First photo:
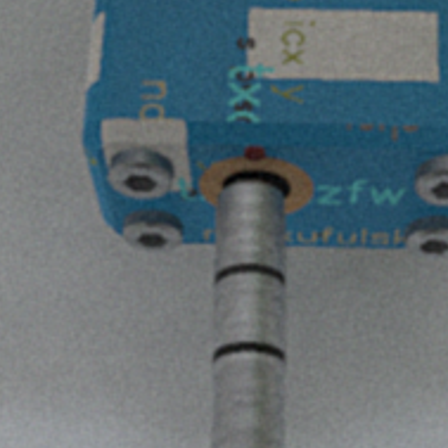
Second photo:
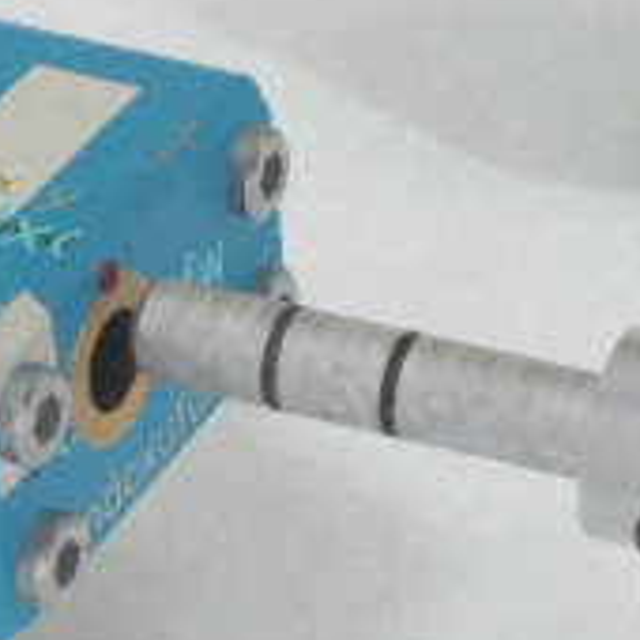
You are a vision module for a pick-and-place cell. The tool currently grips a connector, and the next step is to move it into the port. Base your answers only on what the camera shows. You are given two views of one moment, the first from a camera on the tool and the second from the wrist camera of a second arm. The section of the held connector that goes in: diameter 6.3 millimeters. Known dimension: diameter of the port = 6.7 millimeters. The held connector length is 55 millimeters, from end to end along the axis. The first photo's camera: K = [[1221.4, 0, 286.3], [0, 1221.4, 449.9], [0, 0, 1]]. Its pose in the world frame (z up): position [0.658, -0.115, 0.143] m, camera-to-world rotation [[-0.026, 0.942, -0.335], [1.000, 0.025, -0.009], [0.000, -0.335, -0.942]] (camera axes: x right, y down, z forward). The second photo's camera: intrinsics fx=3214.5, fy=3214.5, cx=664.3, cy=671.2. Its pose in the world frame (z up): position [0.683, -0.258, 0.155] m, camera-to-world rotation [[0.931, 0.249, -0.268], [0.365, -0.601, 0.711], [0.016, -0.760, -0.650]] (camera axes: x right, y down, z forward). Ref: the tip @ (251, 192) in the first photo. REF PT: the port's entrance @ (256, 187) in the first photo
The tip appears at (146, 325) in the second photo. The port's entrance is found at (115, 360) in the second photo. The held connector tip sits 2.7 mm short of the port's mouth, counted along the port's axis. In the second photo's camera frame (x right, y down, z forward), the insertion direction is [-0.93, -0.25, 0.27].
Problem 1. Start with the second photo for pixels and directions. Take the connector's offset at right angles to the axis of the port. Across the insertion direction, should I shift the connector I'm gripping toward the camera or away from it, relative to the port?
I should shift it away from the camera.

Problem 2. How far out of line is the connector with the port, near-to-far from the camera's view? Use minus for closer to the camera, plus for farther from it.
-2.4 mm

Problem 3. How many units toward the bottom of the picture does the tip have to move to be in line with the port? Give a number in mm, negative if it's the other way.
2.5

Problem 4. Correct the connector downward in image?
Yes

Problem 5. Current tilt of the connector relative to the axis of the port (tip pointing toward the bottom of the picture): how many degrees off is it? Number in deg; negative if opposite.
1

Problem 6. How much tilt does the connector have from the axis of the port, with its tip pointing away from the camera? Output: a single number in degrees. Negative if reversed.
-1

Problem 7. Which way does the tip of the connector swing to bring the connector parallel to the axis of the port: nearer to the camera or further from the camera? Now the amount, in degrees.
further, 1°
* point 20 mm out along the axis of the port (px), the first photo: (248, 380)
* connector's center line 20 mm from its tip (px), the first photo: (248, 393)
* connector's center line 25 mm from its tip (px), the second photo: (535, 414)
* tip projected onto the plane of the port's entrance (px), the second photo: (106, 315)
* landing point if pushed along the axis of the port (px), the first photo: (252, 167)
